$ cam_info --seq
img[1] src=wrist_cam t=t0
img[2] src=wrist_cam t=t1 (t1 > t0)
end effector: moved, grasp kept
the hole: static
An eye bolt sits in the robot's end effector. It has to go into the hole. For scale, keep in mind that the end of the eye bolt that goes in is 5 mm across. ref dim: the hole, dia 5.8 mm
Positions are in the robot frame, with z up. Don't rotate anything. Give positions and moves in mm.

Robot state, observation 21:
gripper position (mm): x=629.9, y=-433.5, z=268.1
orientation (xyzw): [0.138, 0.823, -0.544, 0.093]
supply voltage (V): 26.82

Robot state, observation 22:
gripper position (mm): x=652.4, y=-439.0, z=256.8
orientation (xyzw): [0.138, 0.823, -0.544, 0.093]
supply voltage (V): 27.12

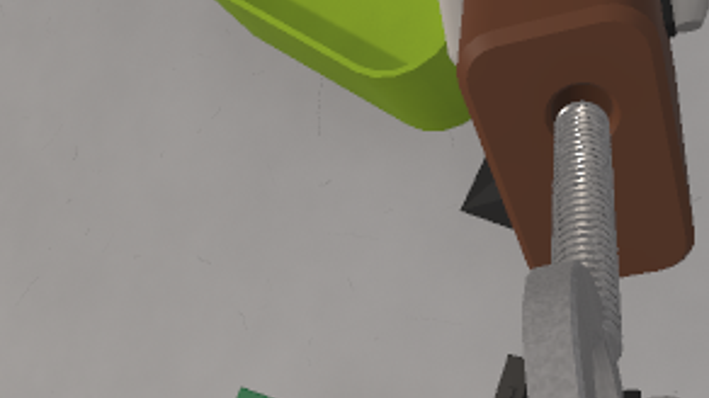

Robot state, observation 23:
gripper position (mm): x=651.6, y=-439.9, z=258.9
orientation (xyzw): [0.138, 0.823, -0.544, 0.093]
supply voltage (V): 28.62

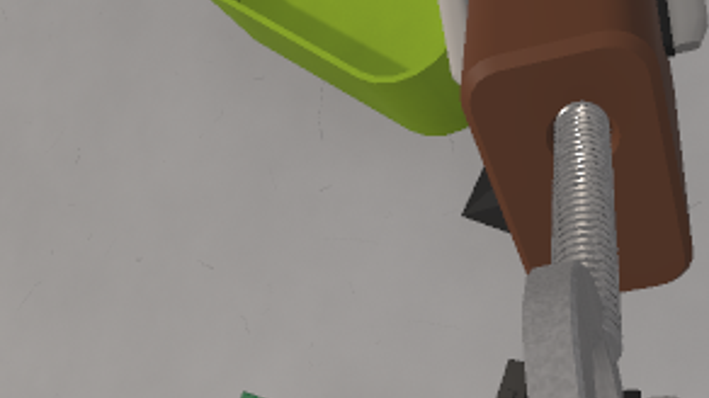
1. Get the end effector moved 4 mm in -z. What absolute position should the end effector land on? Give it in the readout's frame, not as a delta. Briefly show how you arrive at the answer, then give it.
Now at x=651.6, y=-439.9, z=258.9
Move by x=0.0, y=0.0, z=-4.0
x: 651.6 + 0.0 = 651.6
y: -439.9 + 0.0 = -439.9
z: 258.9 - 4.0 = 254.9
So: x=651.6, y=-439.9, z=254.9

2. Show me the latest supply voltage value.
28.62 V
